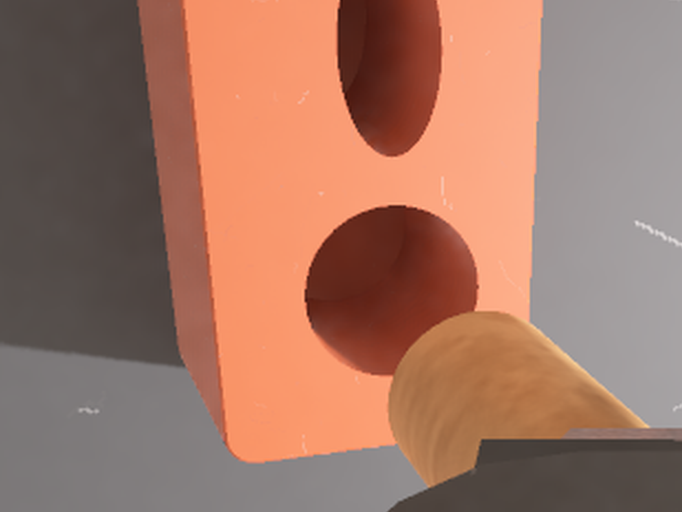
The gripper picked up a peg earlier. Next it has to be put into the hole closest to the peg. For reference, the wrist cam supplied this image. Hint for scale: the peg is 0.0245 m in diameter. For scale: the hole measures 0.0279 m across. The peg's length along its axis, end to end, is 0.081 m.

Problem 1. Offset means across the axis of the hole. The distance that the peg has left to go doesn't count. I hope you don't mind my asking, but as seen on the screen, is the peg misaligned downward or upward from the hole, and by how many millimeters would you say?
Downward, 1.0 mm

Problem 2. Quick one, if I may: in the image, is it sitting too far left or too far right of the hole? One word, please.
left

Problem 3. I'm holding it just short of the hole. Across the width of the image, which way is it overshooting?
To the left.
